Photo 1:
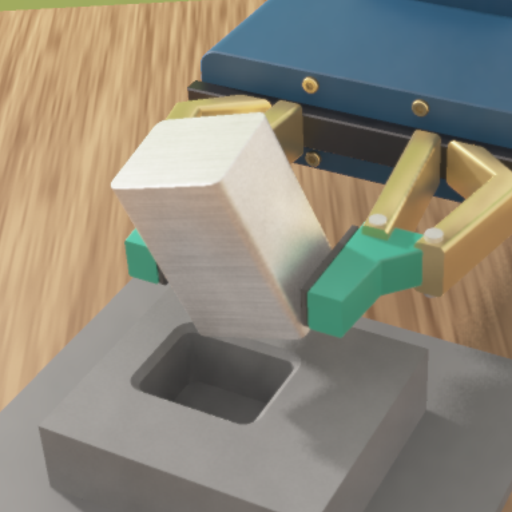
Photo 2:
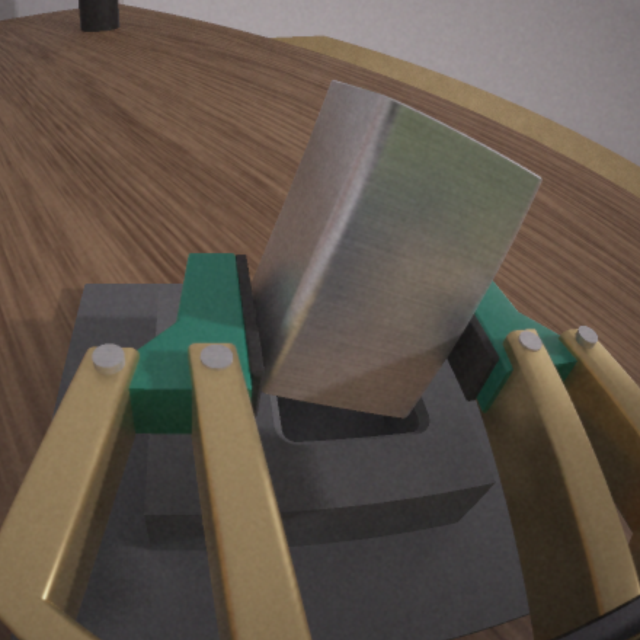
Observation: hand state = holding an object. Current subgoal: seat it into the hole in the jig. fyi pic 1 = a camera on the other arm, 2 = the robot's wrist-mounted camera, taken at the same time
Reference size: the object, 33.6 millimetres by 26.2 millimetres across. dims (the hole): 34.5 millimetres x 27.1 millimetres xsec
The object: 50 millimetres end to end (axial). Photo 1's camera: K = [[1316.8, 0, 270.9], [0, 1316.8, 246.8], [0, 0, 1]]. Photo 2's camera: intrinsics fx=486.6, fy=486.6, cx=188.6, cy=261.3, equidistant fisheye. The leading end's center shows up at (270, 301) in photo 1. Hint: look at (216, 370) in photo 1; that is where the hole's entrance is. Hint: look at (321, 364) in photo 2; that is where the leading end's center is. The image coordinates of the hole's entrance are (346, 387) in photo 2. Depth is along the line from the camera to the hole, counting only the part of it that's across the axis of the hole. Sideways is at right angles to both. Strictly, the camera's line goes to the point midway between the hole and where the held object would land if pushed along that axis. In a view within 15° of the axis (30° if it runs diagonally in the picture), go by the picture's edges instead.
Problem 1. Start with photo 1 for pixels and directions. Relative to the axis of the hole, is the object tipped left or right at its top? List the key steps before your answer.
Leading end at (270, 301)
30 mm back along its center line: (222, 213)
If it were straight, that would be at (265, 203)
The difference has a component of 43.9 px left
At about 4.11 px/mm, that's 43.9 / 4.11 = 10.7 mm
Its top leans asin(10.7 / 30) = 21° that way, so its leading end points right
So: left
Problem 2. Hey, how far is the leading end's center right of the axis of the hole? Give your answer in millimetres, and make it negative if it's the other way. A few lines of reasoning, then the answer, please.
Leading end at (270, 301), hole at (216, 370)
Gap along the axis ≈ 20.2 mm
Pushed straight in, it lands at (274, 361)
Its miss has a component of 58.3 px right
Scale that way ≈ 3.79 px/mm
Offset = 58.3 / 3.79 = 15.4 mm
So: 15.4
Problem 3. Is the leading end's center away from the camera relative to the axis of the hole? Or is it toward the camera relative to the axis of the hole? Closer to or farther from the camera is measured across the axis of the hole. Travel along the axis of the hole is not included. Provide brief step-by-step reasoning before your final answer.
Photo 1: leading end at (270, 301), hole at (216, 370)
Photo 2: leading end at (321, 364), hole at (346, 387)
Let g be the gap along the axis, d the offset away from photo 1's camera, and s the offset to the right in photo 1
s ≈ 15.4 mm
In photo 1 it looks 16.3 mm out along the axis: 0.76 g + 0.65 d - 0.02 s = 16.3
In photo 2 it looks 2.8 mm out along the axis: 0.67 g - 0.38 d - 0.64 s = 2.8
Solving: g = 20.1 mm, d = 2.1 mm
So: away
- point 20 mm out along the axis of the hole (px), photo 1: (210, 311)
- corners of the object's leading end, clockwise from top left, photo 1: (240, 266), (346, 266), (304, 340), (195, 336)
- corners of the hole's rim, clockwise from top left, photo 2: (270, 349), (394, 345), (425, 426), (284, 438)
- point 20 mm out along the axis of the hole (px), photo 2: (366, 329)
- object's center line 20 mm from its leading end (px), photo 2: (367, 277)
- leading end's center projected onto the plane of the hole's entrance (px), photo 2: (304, 422)
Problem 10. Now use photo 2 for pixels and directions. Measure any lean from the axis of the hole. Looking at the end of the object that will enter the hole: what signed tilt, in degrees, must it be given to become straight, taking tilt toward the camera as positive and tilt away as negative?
-18°
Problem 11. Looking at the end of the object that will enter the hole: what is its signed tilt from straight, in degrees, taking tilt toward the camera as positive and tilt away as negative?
18°
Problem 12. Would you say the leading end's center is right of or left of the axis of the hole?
left
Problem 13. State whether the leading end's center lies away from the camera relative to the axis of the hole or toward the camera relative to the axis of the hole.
toward
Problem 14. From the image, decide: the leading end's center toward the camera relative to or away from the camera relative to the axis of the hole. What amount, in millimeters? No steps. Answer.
13.9 mm toward
